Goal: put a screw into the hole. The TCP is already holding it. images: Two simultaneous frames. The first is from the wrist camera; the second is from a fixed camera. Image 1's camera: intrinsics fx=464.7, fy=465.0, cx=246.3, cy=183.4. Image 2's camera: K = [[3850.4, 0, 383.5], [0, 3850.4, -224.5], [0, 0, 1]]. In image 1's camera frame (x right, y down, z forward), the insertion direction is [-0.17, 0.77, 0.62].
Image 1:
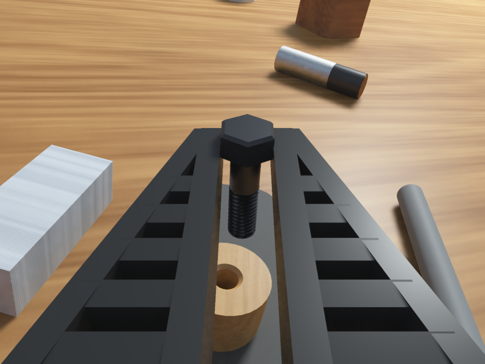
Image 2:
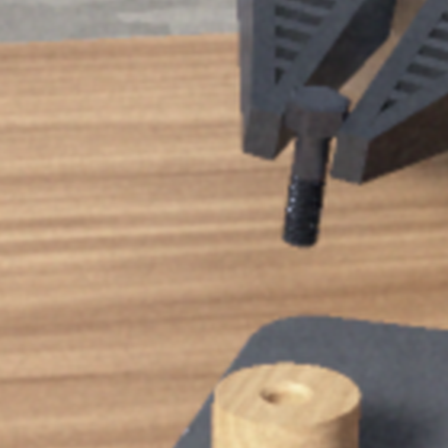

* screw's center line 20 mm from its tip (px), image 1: [247, 132]
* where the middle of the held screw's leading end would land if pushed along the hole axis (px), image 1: [225, 299]
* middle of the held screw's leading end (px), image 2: [299, 240]
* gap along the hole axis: 19.7 mm
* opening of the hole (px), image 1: [226, 276]
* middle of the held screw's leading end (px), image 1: [241, 229]
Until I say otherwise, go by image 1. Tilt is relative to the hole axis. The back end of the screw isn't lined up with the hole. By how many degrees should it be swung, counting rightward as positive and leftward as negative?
+6.8°
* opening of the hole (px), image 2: [286, 394]
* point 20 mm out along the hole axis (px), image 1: [241, 206]
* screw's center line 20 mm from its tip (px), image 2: [318, 102]
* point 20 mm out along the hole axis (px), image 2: [288, 254]
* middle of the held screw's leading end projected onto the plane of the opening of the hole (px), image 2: [297, 376]
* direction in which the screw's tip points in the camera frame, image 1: [-0.05, 0.78, 0.62]
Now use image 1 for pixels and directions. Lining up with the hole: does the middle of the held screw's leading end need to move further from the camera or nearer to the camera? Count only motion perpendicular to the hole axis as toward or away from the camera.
further
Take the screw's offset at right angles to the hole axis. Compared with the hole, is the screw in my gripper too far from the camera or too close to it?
It's too close to the camera.
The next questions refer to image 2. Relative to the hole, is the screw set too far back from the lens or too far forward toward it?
Too far back from the lens, 5.6 mm.
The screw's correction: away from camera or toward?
Toward the camera.
